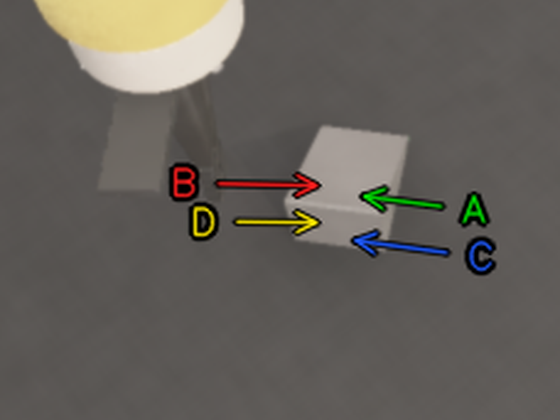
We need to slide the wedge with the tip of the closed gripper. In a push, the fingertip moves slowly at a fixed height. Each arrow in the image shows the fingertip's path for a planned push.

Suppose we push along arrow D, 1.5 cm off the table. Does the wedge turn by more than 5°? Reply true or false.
true

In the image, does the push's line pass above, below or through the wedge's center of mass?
Below it

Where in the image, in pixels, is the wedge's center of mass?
(347, 191)

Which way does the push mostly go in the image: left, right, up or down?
right
